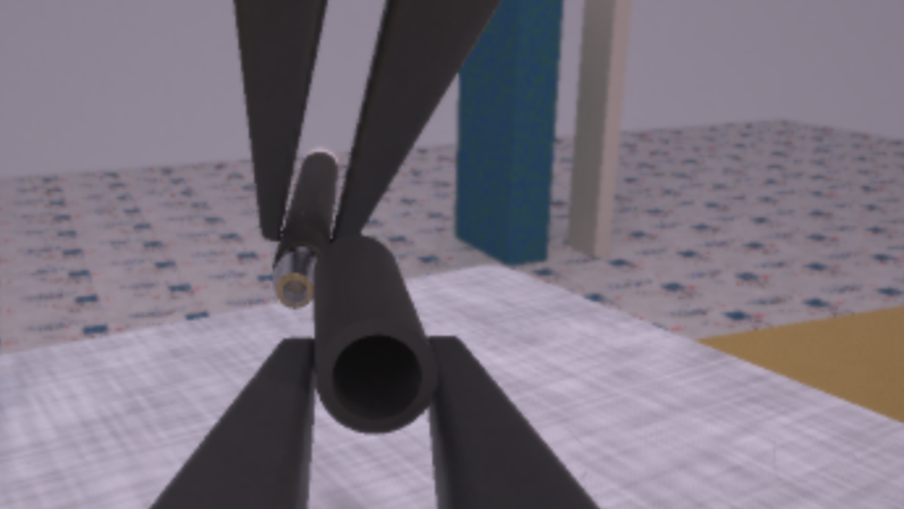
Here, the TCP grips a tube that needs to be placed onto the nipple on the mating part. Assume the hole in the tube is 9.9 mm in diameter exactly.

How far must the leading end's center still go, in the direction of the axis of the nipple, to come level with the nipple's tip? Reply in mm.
31 mm
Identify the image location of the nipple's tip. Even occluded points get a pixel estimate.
(294, 291)
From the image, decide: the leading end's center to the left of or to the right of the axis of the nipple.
Right
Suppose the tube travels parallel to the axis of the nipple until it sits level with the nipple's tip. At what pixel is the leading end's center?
(357, 223)
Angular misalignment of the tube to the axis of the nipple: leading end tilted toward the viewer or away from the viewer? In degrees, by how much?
Away, 6°
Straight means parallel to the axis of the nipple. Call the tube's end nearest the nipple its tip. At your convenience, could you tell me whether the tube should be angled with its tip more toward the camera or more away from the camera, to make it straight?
Toward
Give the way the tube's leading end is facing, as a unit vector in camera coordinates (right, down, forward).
[-0.06, -0.31, 0.95]
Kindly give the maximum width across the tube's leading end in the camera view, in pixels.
86 px
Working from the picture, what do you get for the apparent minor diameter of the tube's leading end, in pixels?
83 px
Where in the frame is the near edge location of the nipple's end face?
(297, 273)
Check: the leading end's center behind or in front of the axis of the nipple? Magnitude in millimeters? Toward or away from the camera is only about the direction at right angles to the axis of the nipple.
In front, 15 mm
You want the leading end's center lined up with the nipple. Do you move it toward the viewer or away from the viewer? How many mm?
Away, 15 mm
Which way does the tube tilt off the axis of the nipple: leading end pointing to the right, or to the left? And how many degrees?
Left, 3°
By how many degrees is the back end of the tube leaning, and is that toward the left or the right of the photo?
3°, toward the right.
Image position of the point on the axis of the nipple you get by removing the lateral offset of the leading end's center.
(281, 355)
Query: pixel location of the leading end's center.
(355, 276)
